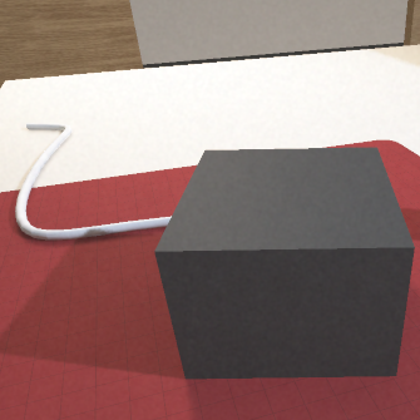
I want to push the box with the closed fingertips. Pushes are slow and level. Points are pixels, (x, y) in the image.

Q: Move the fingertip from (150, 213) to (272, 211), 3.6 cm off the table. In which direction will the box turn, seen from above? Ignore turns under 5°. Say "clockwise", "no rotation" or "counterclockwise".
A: clockwise
